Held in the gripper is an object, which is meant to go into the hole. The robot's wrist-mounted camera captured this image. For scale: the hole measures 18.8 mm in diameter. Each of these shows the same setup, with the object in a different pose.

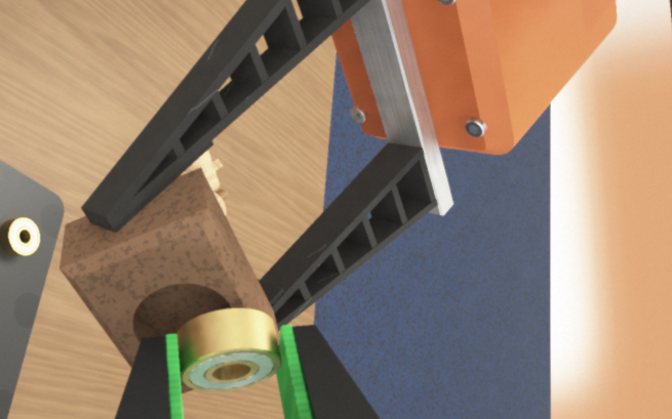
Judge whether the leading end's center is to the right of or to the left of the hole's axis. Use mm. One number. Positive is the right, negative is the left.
+7
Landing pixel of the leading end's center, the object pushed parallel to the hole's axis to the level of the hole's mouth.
(223, 320)
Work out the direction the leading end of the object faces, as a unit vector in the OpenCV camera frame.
[-0.14, -0.84, 0.52]

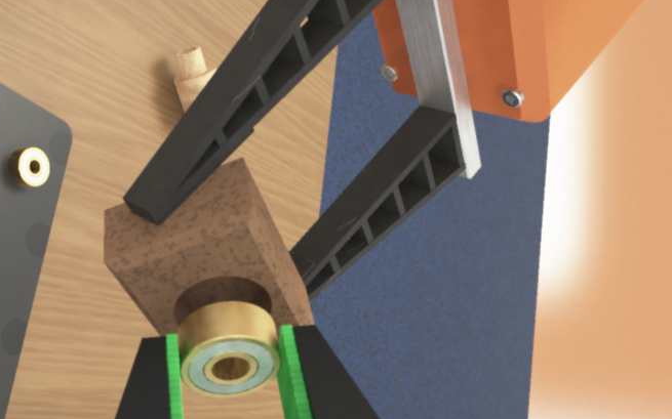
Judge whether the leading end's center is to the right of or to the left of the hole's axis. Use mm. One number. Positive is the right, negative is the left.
0
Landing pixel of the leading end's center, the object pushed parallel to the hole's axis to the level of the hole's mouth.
(222, 310)
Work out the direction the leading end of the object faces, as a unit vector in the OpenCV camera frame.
[-0.10, -0.71, 0.70]

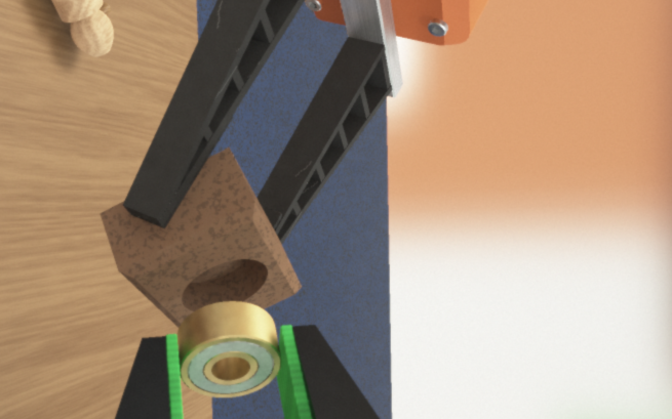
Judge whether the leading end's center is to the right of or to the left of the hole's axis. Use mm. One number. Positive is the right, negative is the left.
-3
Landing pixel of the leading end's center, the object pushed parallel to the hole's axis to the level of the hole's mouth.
(201, 271)
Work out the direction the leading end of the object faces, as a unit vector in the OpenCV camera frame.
[-0.10, -0.71, 0.70]

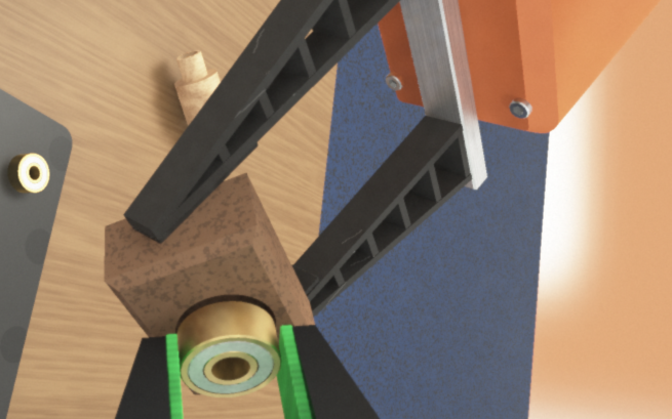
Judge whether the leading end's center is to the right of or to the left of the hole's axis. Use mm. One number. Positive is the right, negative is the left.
0
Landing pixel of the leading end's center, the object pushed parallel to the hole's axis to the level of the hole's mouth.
(225, 328)
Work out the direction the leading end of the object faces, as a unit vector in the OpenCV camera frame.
[-0.10, -0.71, 0.70]

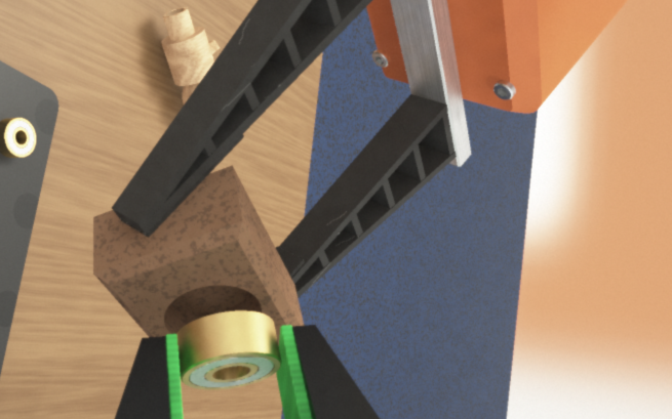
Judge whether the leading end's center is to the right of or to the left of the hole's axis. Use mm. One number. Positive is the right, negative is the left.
+2
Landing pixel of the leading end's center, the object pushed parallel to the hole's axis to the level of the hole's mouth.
(221, 305)
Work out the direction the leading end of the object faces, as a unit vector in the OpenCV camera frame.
[-0.15, -0.88, 0.46]

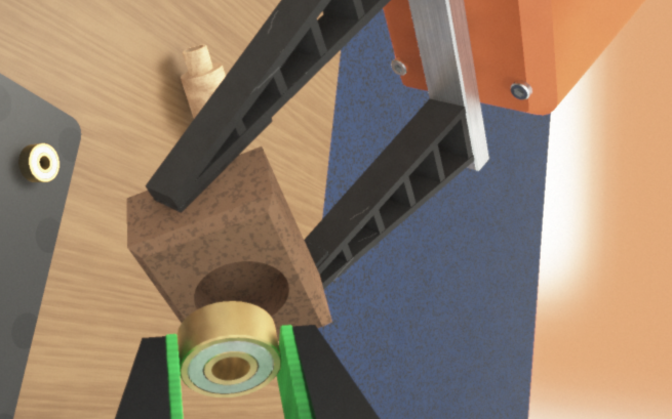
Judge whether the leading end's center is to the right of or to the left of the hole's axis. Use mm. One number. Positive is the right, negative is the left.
-4
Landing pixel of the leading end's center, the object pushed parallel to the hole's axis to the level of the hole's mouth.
(220, 293)
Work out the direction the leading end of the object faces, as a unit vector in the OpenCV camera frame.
[-0.10, -0.71, 0.70]

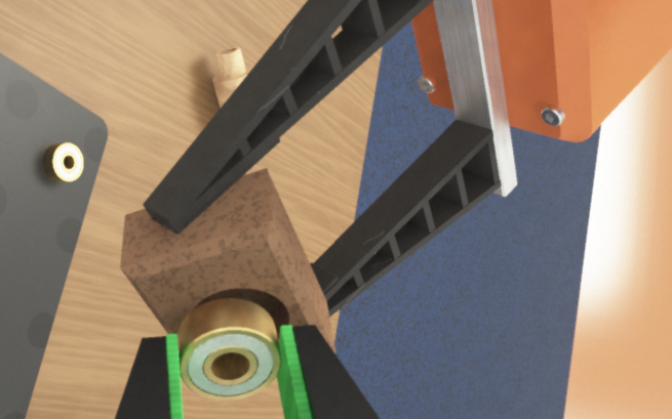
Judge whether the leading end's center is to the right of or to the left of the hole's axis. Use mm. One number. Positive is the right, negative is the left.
-2
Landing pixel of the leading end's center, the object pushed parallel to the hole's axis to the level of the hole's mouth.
(226, 324)
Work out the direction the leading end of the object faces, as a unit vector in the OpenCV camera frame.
[-0.08, -0.61, 0.79]

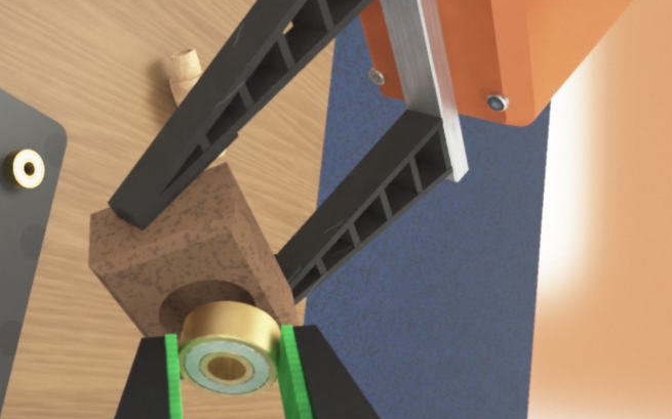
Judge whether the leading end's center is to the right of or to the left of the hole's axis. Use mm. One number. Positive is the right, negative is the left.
+4
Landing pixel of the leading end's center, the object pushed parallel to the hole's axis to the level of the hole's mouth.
(228, 306)
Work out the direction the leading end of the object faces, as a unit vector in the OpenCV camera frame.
[0.14, -0.71, 0.69]
